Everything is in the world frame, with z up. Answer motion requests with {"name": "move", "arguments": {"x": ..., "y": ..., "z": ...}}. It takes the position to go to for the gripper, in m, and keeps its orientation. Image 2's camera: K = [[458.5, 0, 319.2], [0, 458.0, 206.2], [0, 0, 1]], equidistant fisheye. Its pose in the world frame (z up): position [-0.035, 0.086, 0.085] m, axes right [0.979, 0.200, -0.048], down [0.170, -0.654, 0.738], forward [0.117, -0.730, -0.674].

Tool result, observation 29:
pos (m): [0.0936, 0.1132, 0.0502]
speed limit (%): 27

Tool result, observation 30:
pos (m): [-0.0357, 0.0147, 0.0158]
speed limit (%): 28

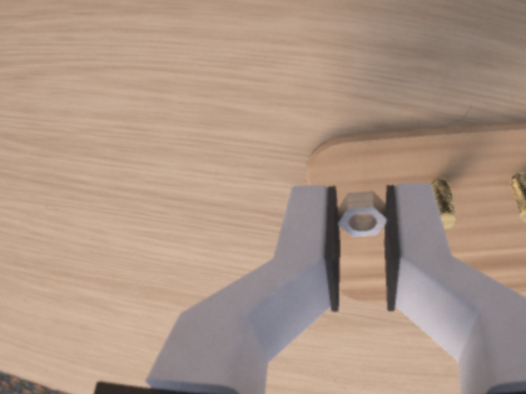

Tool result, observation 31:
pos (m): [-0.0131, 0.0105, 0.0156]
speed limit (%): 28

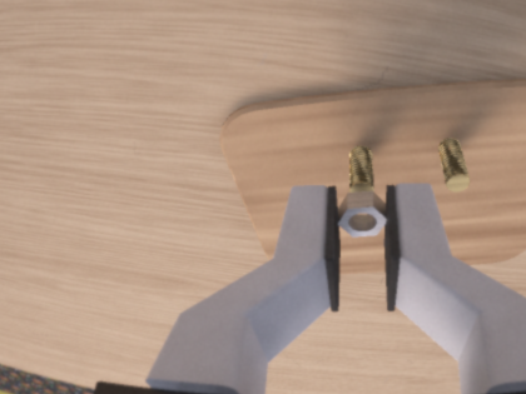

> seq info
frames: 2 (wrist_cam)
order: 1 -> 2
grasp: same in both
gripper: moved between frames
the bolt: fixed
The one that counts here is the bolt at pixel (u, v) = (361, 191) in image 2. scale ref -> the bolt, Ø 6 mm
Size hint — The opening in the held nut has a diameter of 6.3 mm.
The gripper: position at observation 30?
[-0.0357, 0.0147, 0.0158]
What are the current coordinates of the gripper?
[-0.0131, 0.0105, 0.0156]
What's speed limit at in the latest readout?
28%
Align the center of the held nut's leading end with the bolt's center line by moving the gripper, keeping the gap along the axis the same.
{"name": "move", "arguments": {"x": -0.0131, "y": 0.0104, "z": 0.0156}}
